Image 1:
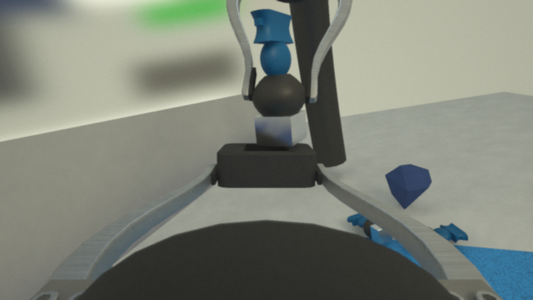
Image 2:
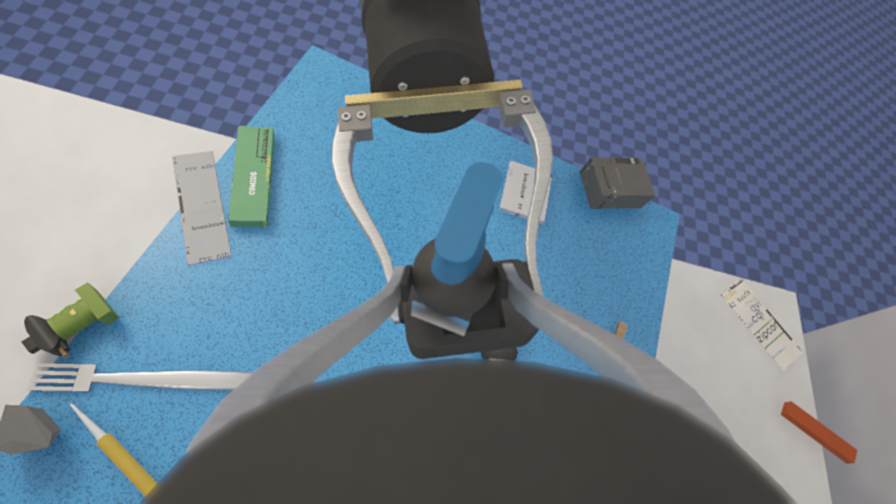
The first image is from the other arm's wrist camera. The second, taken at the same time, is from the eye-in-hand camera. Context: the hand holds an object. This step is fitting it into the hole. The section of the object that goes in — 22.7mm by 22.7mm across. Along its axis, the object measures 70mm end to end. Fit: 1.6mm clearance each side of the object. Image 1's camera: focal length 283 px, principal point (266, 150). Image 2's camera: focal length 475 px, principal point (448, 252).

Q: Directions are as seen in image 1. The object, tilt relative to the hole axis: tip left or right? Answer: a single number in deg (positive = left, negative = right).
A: -5
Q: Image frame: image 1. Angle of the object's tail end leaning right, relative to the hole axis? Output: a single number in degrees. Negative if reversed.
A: -5
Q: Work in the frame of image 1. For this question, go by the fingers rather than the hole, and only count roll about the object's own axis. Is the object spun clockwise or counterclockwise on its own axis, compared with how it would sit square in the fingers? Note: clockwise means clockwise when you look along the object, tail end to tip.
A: clockwise
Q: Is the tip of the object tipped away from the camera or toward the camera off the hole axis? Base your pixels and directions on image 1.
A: away
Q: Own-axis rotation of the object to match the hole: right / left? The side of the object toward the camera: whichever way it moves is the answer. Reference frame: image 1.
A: right
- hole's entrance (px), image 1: (265, 147)
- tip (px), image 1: (282, 141)
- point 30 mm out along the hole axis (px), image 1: (265, 96)
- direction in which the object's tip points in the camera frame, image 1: [0.09, 0.96, 0.27]
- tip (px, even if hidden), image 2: (447, 302)
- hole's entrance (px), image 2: (470, 301)
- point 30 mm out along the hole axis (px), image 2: (475, 277)
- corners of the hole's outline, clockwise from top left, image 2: (436, 275), (495, 268), (505, 327), (443, 335)
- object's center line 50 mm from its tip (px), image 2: (461, 243)
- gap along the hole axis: 3 mm
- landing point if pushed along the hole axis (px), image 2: (446, 304)
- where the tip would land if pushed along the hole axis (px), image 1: (282, 147)
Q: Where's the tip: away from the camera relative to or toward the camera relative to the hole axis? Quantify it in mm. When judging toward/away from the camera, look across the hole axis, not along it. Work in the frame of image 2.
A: toward, 3 mm
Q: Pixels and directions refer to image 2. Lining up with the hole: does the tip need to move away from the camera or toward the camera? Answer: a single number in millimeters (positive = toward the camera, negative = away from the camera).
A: -3
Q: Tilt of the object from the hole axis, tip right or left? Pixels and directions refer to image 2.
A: left
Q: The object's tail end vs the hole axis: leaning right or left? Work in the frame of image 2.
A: right
